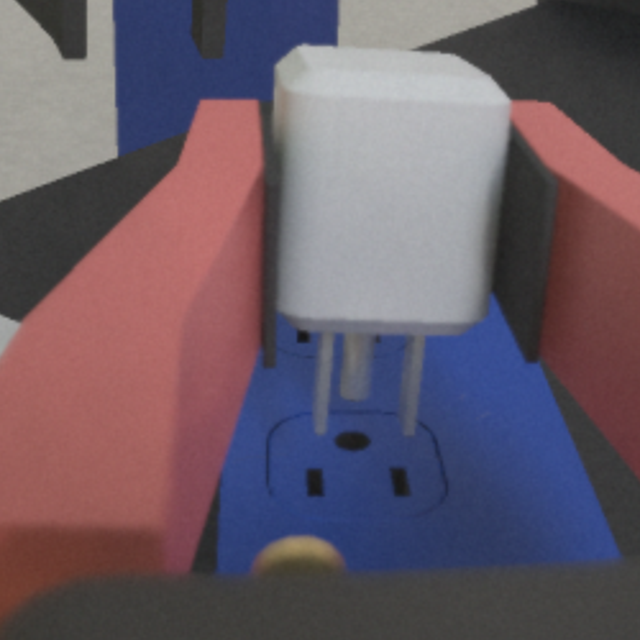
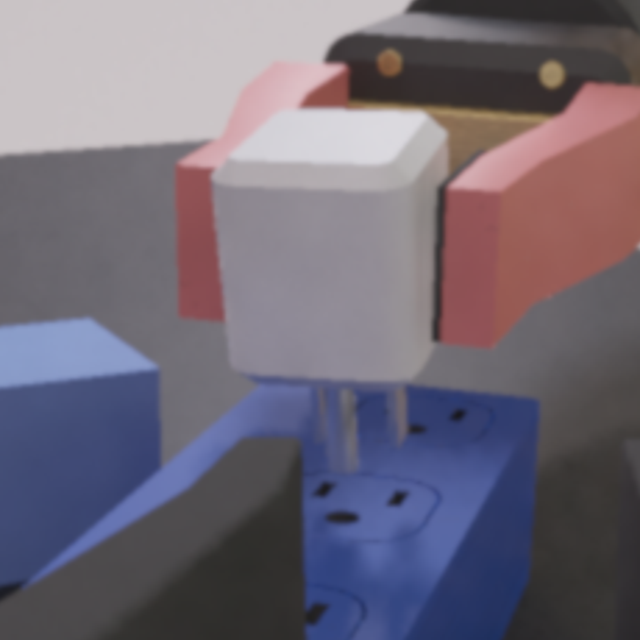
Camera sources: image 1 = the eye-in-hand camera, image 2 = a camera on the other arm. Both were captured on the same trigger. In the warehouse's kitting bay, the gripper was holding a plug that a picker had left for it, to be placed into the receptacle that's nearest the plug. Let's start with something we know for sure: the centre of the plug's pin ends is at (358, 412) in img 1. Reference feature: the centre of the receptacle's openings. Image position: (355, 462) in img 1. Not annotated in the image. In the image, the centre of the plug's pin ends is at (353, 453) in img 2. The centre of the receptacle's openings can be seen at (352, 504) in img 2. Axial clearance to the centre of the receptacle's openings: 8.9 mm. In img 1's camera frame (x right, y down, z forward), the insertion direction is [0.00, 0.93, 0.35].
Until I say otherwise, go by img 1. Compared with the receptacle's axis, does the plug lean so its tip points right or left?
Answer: Left

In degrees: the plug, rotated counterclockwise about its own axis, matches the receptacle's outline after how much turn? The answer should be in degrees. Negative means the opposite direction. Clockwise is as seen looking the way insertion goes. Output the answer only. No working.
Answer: -1

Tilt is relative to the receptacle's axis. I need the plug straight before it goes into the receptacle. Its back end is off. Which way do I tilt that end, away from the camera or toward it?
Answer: Toward the camera.

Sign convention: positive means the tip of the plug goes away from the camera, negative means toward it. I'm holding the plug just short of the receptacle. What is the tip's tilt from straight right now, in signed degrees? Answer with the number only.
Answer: -8
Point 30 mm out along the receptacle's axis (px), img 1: (365, 286)
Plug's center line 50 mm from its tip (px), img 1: (386, 76)
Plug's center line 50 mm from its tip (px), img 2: (332, 150)
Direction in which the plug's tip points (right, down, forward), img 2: [0.02, 0.88, 0.48]
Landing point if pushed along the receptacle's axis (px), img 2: (352, 505)
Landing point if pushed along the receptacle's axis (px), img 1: (355, 461)

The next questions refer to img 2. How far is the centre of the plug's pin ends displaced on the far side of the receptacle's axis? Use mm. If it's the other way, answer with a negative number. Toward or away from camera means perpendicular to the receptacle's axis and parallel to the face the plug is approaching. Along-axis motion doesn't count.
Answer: 0
